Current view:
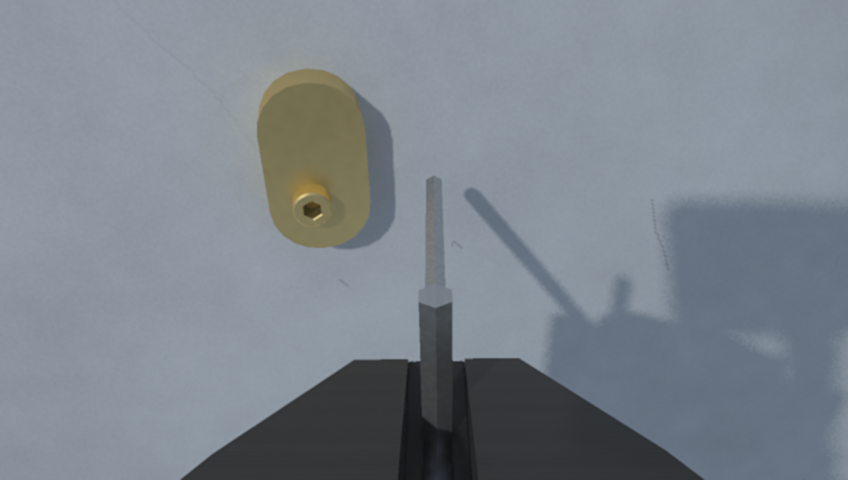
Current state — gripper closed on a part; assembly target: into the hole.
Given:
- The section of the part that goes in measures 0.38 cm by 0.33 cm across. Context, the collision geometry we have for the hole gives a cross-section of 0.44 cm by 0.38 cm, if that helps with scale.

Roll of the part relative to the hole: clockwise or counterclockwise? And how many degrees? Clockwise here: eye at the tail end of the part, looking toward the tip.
0°
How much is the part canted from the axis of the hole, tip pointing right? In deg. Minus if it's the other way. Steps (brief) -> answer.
Tip at (433, 183)
50 mm back along its center line: (436, 338)
If it were straight, that would be at (493, 334)
The difference has a component of 57.2 px left
At about 6.66 px/mm, that's 57.2 / 6.66 = 8.6 mm
Its tail end leans asin(8.6 / 50) = 10° that way, so its tip points right
=> 10
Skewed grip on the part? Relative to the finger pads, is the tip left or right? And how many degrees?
0°
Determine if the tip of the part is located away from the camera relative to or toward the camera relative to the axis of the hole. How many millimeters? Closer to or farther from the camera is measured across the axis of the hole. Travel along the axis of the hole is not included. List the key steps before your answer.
Tip at (433, 183), hole at (312, 210)
Gap along the axis ≈ 2.5 mm
Pushed straight in, it lands at (431, 177)
Its miss has a component of 8.0 px toward the camera
Scale that way ≈ 4.07 px/mm
Offset = 8.0 / 4.07 = 2.0 mm
=> toward, 2.0 mm
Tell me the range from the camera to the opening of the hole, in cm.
14.3 cm
